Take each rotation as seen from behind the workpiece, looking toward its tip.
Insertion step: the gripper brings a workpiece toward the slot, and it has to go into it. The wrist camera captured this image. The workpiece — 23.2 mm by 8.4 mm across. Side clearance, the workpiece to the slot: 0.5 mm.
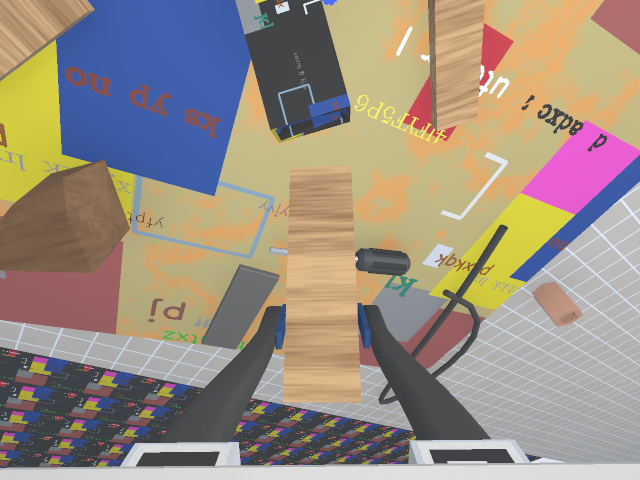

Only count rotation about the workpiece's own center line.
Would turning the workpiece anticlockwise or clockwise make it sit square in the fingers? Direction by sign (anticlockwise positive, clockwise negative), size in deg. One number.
-4.5
